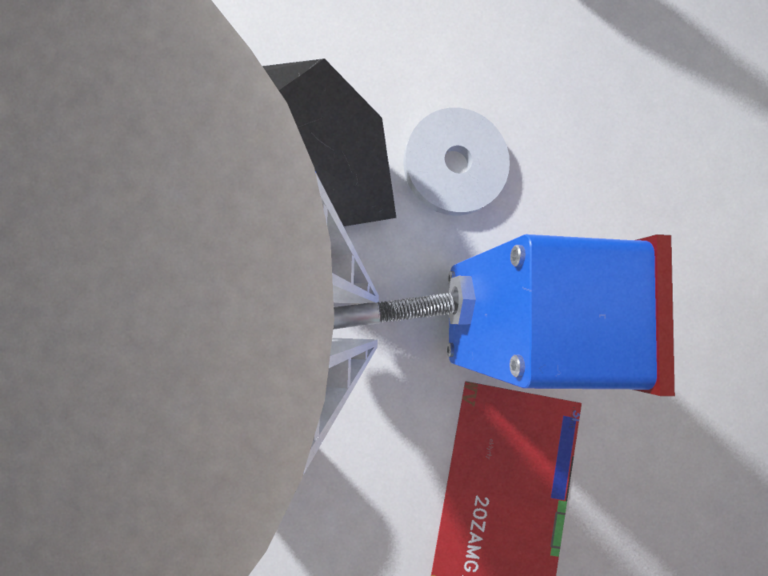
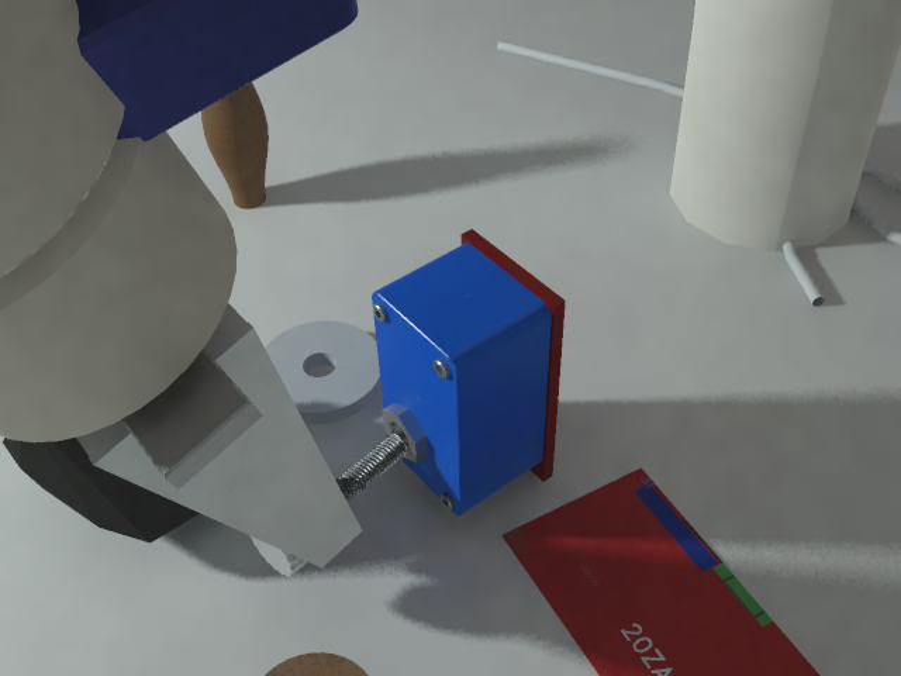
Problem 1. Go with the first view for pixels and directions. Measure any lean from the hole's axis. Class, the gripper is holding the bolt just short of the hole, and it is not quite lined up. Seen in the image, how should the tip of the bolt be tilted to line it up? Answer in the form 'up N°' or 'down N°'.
down 9°
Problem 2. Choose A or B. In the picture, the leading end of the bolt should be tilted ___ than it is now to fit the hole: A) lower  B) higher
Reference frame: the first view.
A
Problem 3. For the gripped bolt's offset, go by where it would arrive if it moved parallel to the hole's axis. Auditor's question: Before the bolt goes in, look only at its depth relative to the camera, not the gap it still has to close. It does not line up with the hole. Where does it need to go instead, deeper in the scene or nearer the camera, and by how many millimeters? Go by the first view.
Nearer the camera, 1.9 mm
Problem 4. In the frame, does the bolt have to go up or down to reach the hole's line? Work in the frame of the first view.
It has to go up in the frame.
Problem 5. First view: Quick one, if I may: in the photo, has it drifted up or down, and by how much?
Down, 1.1 mm
